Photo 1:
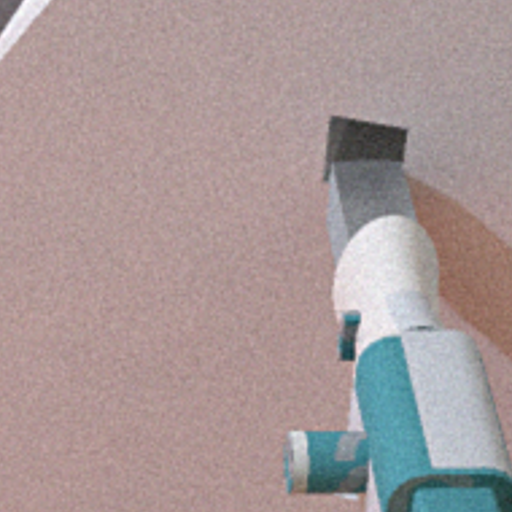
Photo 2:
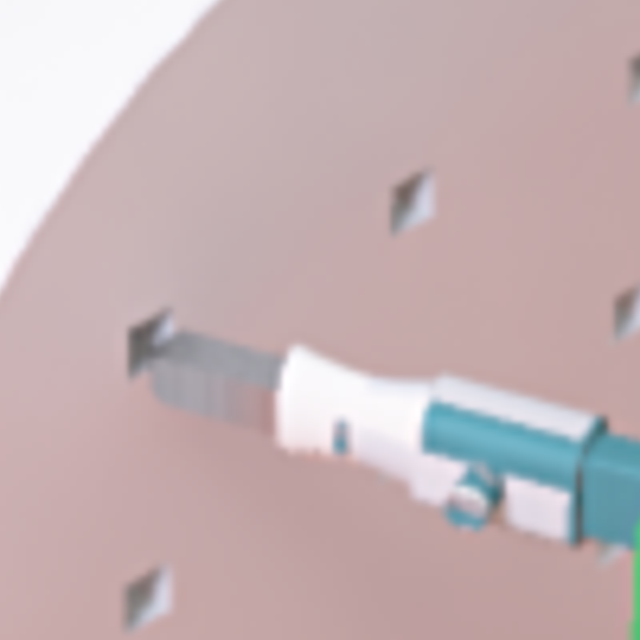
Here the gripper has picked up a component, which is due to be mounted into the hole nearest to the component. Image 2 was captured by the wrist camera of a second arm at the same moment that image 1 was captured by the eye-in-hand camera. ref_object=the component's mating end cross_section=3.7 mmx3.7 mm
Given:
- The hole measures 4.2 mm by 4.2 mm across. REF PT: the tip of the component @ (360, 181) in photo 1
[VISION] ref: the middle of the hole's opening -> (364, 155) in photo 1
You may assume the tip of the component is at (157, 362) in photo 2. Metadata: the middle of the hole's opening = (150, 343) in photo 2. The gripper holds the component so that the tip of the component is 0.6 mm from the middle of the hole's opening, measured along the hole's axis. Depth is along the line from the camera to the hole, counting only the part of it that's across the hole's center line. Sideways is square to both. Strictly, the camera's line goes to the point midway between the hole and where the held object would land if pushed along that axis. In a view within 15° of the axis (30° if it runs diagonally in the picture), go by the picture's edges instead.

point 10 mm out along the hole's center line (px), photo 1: (322, 254)
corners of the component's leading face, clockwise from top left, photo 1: (339, 161), (386, 160), (382, 201), (335, 201)
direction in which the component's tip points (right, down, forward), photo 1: [-0.01, -0.64, 0.77]
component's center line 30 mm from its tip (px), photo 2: (574, 478)
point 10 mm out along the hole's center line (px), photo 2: (256, 407)
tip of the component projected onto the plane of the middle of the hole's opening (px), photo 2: (150, 358)
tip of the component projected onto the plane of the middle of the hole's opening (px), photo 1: (363, 175)
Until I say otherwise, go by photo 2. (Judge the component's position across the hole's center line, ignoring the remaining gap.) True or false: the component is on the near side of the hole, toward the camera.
False
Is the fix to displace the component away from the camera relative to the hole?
No
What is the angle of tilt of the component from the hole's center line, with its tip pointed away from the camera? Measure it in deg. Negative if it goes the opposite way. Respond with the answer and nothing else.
-13
